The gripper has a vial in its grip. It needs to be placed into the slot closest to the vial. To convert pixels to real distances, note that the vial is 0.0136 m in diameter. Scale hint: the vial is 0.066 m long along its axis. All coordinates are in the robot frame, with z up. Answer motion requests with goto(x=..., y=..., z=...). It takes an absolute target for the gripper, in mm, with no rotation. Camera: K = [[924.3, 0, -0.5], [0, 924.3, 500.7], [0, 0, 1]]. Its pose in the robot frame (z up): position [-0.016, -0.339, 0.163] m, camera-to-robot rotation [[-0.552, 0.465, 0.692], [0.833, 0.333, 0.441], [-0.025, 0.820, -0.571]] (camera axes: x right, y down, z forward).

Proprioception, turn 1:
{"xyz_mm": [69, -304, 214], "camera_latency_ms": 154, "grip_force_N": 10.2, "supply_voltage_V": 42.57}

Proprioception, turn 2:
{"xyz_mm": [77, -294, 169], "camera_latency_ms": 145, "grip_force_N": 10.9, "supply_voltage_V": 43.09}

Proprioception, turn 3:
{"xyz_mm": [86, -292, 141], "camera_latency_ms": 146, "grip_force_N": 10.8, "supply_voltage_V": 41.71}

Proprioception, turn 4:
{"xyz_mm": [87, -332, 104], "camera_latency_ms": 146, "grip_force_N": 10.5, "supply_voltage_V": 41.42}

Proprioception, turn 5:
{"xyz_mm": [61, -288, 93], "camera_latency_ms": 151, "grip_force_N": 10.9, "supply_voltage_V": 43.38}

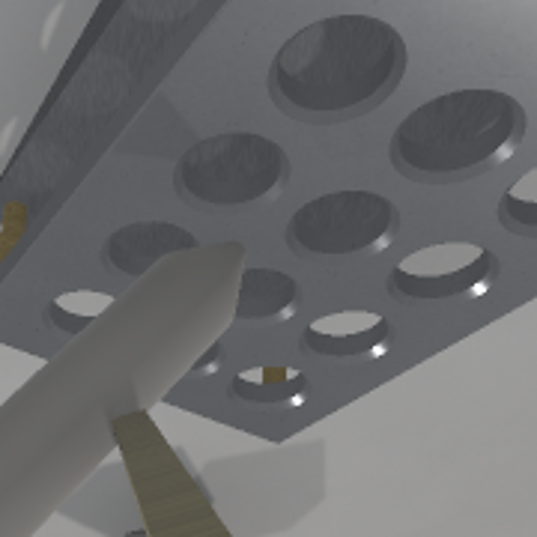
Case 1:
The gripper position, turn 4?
[87, -332, 104]

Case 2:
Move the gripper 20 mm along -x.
goto(x=41, y=-288, z=93)
